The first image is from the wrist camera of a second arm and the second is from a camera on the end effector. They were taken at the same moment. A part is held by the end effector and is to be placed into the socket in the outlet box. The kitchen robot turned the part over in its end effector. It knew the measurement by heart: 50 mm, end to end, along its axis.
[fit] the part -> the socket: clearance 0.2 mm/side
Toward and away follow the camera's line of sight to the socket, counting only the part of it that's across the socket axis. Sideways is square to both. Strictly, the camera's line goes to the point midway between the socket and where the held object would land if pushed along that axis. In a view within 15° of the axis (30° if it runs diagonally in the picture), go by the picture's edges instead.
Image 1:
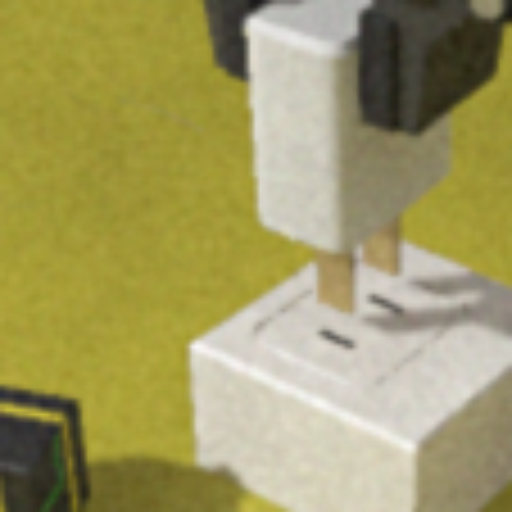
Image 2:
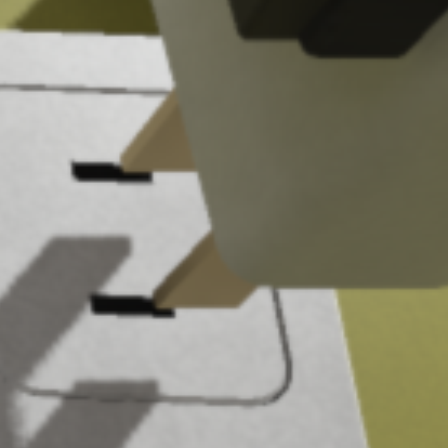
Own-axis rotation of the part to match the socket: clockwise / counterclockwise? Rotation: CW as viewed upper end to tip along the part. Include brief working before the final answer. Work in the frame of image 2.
Across its tip, its midline runs from (135, 233) to (214, 233)
Matched to the socket, that would run from (134, 231) to (214, 234)
So it's rolled about 3° counterclockwise
Answer: Clockwise

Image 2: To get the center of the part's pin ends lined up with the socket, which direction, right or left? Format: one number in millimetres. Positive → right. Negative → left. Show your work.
Tip at (174, 233), socket at (121, 238)
Gap along the axis ≈ 4.3 mm
Pushed straight in, it lands at (149, 259)
Its miss has a component of 35.0 px right
Scale that way ≈ 12.64 px/mm
Offset = 35.0 / 12.64 = 2.8 mm
Answer: -2.8

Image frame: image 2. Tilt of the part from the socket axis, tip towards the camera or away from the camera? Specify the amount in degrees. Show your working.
Tip at (174, 233)
20 mm back along its center line: (317, 75)
If it were straight, that would be at (317, 82)
The difference has a component of 6.0 px away from the camera
At about 11.76 px/mm, that's 6.0 / 11.76 = 0.5 mm
Its upper end leans asin(0.5 / 20) = 1° that way, so its tip points towards the camera
Answer: Towards, 1 degree
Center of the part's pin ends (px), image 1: (360, 289)
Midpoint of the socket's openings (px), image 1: (362, 321)
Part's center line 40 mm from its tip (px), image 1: (354, 57)
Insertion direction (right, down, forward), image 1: [-0.09, 0.75, 0.65]
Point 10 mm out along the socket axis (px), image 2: (181, 171)
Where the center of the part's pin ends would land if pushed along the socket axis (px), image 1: (360, 311)

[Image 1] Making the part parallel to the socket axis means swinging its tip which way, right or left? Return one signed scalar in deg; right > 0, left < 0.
-1
